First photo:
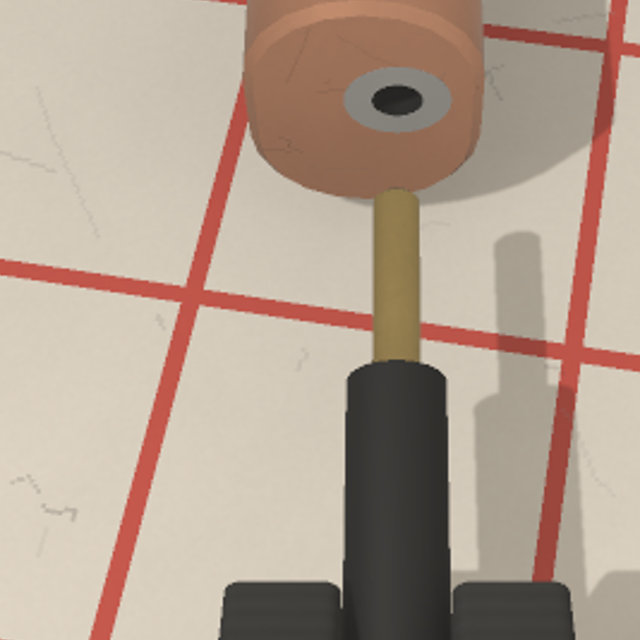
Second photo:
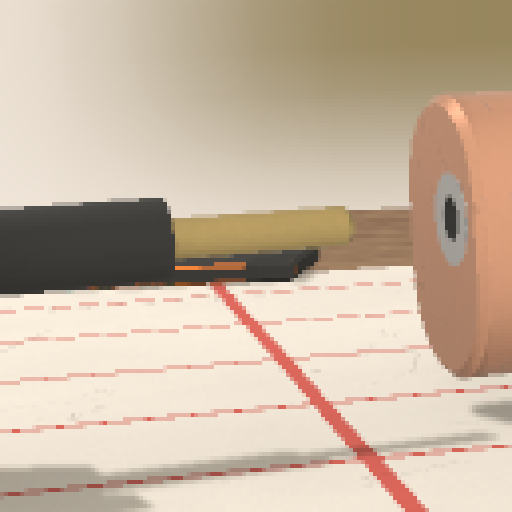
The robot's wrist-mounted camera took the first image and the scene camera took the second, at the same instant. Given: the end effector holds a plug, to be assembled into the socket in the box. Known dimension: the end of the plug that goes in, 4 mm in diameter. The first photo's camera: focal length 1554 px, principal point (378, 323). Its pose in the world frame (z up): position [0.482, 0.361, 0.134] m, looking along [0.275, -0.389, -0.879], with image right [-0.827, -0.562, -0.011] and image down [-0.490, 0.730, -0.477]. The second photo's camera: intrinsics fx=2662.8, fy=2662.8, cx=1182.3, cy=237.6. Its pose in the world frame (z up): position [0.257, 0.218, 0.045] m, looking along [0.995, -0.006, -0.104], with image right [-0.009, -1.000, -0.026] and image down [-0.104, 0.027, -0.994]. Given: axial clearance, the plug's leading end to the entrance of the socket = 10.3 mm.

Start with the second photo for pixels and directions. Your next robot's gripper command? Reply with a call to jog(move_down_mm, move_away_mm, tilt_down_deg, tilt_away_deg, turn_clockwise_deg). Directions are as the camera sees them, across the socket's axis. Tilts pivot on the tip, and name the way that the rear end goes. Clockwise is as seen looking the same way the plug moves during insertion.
jog(0.1, -0.1, 0, 0, 0)
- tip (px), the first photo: (396, 196)
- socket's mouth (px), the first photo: (397, 100)
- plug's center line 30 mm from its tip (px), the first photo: (396, 521)
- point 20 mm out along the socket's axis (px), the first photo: (397, 294)
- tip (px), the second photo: (350, 225)
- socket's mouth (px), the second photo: (451, 218)
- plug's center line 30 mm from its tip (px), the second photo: (31, 250)
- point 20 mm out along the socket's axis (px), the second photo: (252, 234)
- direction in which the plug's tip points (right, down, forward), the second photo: [0.82, -0.08, 0.56]
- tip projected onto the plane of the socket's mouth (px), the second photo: (450, 217)
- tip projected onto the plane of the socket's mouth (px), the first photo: (396, 99)
